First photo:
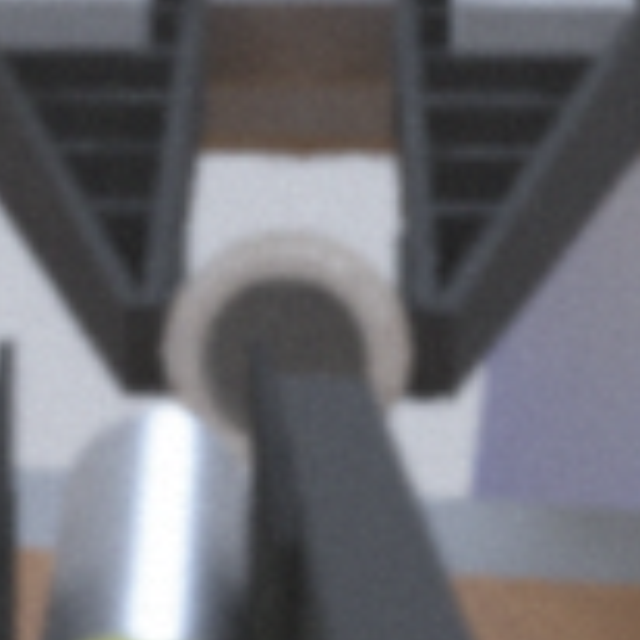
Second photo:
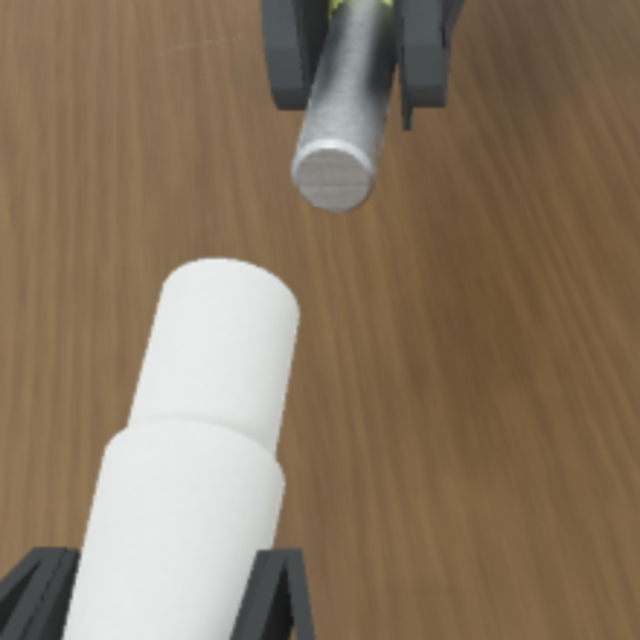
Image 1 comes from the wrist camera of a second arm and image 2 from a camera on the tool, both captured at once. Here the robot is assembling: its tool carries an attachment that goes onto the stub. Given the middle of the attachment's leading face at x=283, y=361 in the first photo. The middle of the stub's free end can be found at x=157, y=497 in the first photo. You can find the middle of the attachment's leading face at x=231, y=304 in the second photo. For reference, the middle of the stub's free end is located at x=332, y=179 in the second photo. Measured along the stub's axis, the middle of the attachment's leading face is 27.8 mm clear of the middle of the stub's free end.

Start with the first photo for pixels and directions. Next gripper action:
Tilt the attachment's tail end 11 degrees nearer to the camera, pivoting on its leading end. Shift the attachment 7.4 mm to the left and 1.3 mm further from the camera. Then guide it straight on.
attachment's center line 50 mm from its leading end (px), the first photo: x=290, y=340
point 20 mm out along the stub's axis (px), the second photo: x=312, y=273
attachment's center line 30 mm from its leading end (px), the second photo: x=181, y=540
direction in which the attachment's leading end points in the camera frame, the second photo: [0.01, -0.80, 0.60]
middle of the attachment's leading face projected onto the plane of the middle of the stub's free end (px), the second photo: x=269, y=170
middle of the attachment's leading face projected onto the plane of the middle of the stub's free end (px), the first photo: x=290, y=476
